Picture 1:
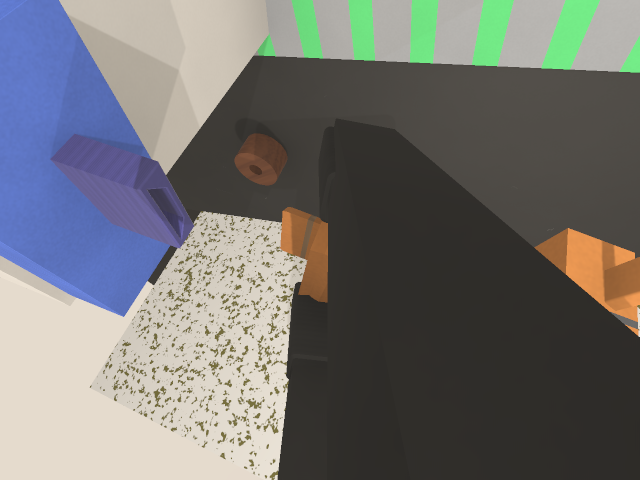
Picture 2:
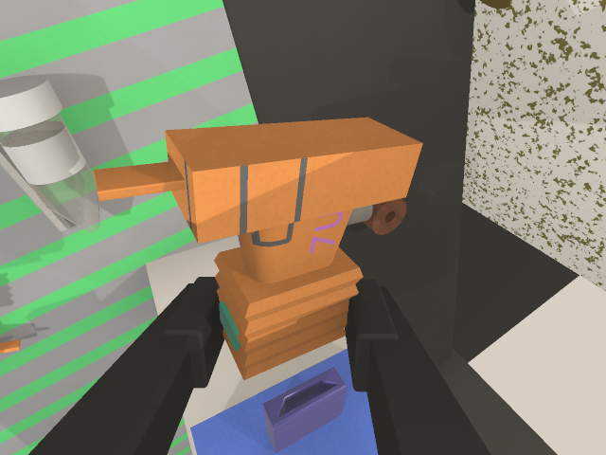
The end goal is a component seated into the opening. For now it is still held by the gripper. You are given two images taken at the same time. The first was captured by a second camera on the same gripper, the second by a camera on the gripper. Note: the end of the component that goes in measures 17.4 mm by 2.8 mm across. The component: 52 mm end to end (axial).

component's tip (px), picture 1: x=283, y=226
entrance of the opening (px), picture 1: x=171, y=210
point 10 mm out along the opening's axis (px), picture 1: x=212, y=225
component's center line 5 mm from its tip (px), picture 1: x=308, y=235
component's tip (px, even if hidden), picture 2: x=280, y=347
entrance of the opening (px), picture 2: x=305, y=394
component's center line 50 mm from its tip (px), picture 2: x=302, y=149
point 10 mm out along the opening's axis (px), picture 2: x=306, y=376
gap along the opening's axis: 26 mm
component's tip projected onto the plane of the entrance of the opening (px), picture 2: x=282, y=398
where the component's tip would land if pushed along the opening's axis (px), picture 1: x=165, y=185
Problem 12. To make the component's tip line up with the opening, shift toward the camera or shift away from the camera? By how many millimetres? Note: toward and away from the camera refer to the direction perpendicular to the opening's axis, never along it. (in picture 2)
away, 1 mm
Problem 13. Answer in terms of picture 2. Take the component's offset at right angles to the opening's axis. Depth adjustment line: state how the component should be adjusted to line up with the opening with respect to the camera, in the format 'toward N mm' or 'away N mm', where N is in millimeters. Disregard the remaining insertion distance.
away 1 mm
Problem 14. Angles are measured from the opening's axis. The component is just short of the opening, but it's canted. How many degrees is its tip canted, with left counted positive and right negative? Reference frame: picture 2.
+6°
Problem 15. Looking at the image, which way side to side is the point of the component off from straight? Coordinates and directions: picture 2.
Left
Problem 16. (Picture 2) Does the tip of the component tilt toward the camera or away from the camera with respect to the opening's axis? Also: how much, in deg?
toward, 4°
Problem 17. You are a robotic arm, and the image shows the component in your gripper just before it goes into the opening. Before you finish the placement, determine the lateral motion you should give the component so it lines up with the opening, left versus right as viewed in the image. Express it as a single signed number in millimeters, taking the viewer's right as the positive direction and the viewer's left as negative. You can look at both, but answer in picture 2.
+7 mm
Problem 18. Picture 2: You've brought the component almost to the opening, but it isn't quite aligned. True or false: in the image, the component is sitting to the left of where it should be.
True
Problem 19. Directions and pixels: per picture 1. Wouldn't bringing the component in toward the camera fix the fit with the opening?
No
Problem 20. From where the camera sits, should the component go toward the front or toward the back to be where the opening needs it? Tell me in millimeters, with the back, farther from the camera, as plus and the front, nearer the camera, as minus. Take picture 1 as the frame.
+5 mm
